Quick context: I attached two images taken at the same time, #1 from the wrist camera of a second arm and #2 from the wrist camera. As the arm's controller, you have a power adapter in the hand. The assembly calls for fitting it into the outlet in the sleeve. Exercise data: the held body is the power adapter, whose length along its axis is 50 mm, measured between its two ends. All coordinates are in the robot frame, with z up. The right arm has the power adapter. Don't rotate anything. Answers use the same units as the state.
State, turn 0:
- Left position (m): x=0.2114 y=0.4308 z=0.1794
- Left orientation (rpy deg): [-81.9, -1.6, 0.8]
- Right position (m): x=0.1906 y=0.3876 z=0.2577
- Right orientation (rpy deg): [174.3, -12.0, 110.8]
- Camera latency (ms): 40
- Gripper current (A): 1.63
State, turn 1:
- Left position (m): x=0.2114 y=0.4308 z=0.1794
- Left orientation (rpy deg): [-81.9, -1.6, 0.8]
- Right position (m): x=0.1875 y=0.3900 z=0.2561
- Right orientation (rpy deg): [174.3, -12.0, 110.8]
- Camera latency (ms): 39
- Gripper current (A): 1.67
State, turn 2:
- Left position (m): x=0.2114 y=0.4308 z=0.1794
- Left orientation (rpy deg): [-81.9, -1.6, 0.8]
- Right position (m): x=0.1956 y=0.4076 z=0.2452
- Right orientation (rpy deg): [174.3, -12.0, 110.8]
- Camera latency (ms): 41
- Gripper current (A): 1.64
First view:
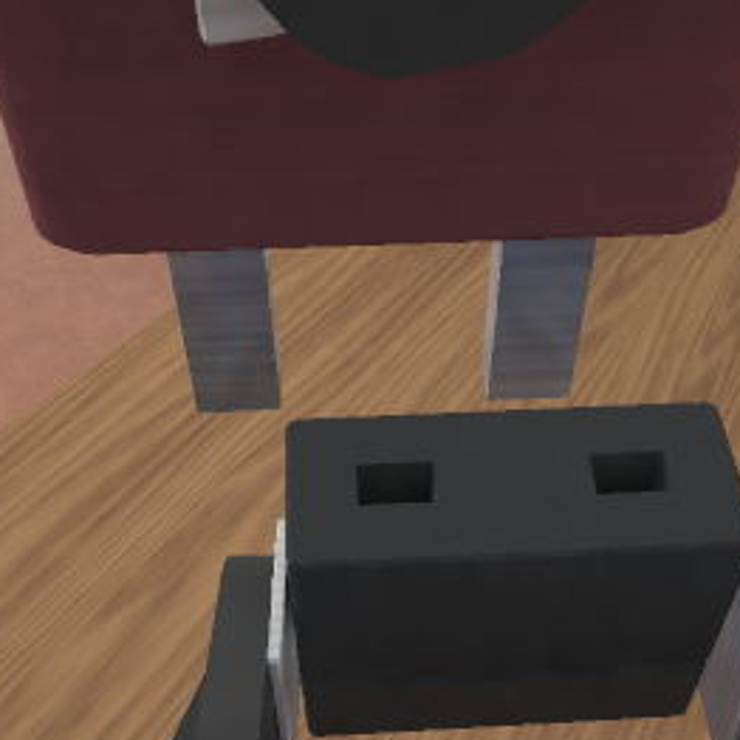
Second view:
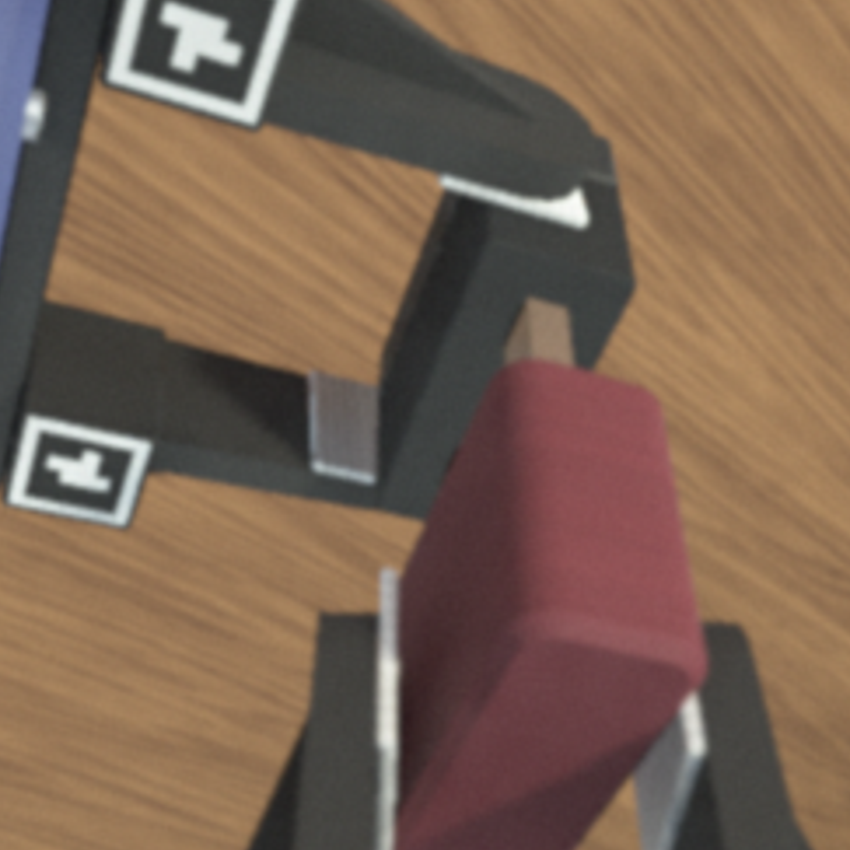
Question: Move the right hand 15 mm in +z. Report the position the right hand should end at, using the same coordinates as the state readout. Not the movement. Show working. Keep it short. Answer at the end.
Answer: Now at x=0.1956 y=0.4076 z=0.2452
Move by x=0.0000 y=0.0000 z=0.0150
x: 0.1956 + 0.0000 = 0.1956
y: 0.4076 + 0.0000 = 0.4076
z: 0.2452 + 0.0150 = 0.2602
Final answer: x=0.1956 y=0.4076 z=0.2602

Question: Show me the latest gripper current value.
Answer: 1.64 A
